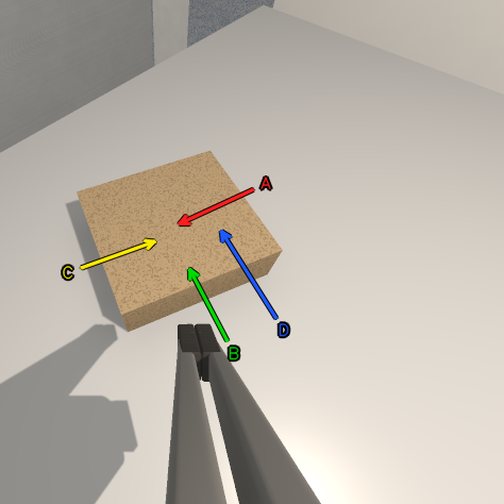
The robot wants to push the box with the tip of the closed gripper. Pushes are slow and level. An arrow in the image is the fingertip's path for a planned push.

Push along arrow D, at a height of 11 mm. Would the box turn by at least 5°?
Yes
